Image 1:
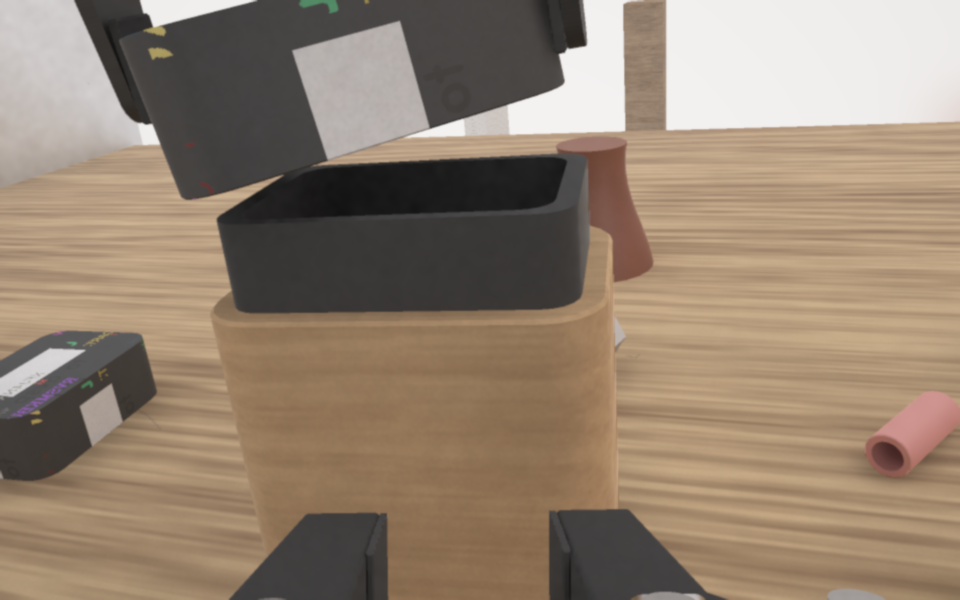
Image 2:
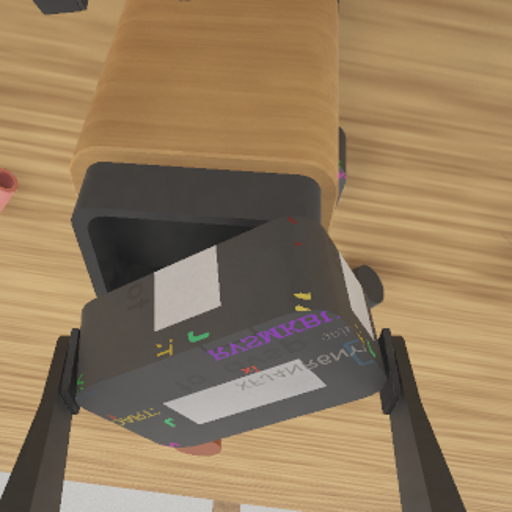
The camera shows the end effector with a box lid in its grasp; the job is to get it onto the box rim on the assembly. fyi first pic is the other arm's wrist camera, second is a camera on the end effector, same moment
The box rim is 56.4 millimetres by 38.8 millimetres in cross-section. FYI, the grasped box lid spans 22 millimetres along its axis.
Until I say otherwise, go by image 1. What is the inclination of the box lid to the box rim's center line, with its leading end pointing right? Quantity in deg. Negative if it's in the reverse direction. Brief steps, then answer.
Leading end at (365, 132)
20 mm back along its center line: (327, 9)
If it were straight, that would be at (347, 5)
The difference has a component of 20.6 px left
At about 6.35 px/mm, that's 20.6 / 6.35 = 3.2 mm
Its tail end leans asin(3.2 / 20) = 9° that way, so its leading end points right
Answer: 9
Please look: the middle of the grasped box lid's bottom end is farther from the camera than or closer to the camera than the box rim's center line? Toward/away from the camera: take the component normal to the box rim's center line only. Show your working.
Image 1: leading end at (365, 132), box rim at (413, 185)
Image 2: leading end at (226, 309), box rim at (197, 271)
Let g be the gap along the axis, d the offset away from image 1's camera, and s the offset to the right in image 1
s ≈ -6.8 mm
In image 1 it looks 9.6 mm out along the axis: 0.97 g + 0.23 d + 0.01 s = 9.6
In image 2 it looks 8.3 mm across the axis (right is positive): 0.43 d - 0.9 s = 8.3
Solving: g = 8.8 mm, d = 5.1 mm
Answer: Farther
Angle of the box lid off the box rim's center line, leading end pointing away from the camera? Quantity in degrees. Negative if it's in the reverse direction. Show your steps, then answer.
If it were straight, the box lid would be seen about 81° from end-on
It's seen about 84° from end-on
Its tail end leans 84 - 81 = 3° farther from the camera, so its leading end points closer to the camera
Answer: -3
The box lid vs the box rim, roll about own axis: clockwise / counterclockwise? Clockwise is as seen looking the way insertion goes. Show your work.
Across its leading end, its midline runs from (183, 188) to (528, 82)
Matched to the box rim, that would run from (206, 171) to (542, 88)
So it's rolled about 30° counterclockwise
Answer: Counterclockwise
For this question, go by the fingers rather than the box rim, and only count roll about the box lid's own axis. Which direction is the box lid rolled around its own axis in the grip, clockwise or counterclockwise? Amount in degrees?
Counterclockwise, 29°
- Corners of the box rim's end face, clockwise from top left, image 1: (202, 225), (297, 166), (588, 151), (576, 212)
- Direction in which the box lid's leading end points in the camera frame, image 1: [0.25, 0.91, 0.33]
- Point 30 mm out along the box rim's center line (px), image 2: (180, 379)
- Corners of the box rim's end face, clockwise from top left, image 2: (65, 205), (324, 224), (304, 323), (100, 307)
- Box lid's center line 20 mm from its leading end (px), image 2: (233, 383)
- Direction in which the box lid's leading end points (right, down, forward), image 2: [-0.08, -0.86, 0.50]
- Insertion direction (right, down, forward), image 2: [0.09, -0.86, 0.51]
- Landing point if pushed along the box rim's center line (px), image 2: (230, 280)
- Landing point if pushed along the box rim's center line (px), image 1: (372, 183)
